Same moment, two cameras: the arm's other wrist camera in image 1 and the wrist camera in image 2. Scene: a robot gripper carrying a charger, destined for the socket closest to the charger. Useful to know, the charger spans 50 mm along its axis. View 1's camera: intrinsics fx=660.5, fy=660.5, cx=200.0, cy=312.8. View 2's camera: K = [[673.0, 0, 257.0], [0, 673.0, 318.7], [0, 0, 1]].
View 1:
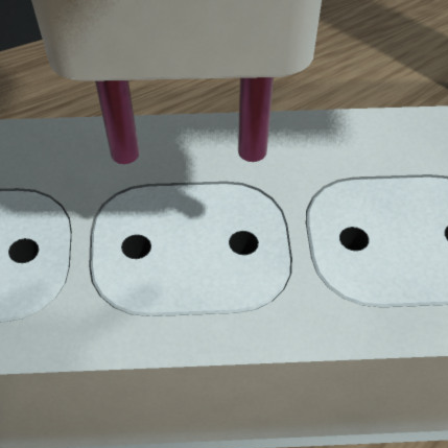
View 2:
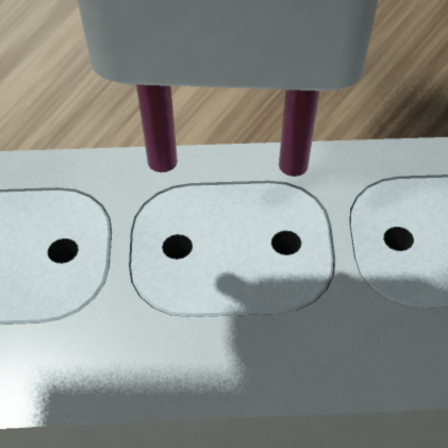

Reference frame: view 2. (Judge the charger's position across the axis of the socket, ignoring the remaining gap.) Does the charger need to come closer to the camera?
No.
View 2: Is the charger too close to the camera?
Yes.
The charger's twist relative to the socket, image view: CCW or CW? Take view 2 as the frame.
CW
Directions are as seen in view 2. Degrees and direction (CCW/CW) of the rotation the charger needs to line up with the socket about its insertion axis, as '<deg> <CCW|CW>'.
3 CCW
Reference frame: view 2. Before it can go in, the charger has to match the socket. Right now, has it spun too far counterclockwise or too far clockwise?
clockwise
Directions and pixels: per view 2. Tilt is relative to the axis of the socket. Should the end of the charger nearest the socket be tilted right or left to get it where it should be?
right
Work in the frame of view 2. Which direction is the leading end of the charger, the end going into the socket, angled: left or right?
left
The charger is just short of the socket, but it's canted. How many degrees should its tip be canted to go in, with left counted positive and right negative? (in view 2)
-2°
